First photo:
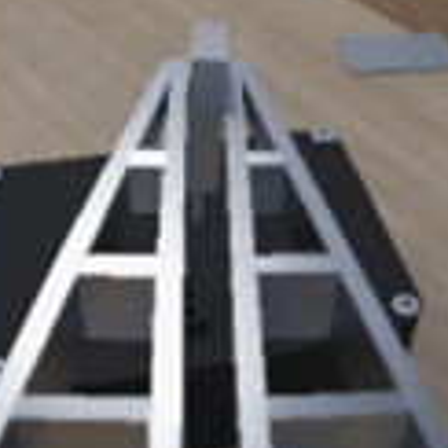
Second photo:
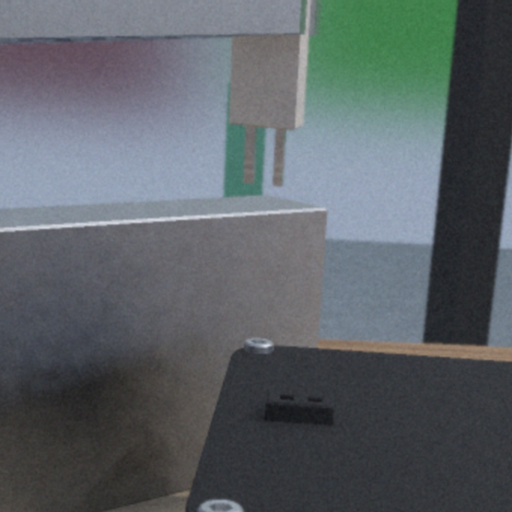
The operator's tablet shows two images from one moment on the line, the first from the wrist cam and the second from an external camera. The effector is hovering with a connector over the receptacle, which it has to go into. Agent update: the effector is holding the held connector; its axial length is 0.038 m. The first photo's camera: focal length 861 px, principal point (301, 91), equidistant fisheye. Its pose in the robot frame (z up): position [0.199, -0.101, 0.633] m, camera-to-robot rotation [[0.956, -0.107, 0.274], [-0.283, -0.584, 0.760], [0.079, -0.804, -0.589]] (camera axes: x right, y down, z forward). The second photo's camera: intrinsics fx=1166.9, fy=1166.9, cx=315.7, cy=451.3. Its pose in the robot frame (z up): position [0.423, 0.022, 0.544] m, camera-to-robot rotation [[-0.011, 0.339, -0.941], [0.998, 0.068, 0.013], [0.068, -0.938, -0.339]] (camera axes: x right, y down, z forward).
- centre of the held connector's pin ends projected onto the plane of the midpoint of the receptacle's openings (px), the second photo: (252, 395)
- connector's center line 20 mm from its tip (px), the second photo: (269, 60)
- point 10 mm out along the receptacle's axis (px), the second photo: (304, 344)
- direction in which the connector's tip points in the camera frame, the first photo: [-0.13, 0.81, 0.57]

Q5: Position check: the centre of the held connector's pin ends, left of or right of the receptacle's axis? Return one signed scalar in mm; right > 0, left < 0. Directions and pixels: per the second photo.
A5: -8.8
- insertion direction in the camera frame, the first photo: [-0.08, 0.80, 0.59]
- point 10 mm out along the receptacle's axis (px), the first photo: (187, 273)
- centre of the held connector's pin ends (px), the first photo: (196, 210)
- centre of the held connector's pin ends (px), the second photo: (263, 184)

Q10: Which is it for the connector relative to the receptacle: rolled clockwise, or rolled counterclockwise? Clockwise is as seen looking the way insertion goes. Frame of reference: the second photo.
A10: clockwise

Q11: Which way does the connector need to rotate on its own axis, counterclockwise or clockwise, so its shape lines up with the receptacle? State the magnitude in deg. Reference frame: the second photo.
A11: counterclockwise, 11°
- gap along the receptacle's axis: 37.6 mm

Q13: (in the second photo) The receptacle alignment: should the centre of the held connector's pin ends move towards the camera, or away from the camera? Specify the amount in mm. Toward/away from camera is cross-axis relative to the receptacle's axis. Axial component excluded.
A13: away, 0.1 mm
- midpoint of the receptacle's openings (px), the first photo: (188, 302)

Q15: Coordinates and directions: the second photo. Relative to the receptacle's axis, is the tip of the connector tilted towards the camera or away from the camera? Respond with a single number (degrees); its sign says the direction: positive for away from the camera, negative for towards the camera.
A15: 3
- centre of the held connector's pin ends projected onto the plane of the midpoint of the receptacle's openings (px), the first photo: (197, 332)
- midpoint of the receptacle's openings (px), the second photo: (300, 398)
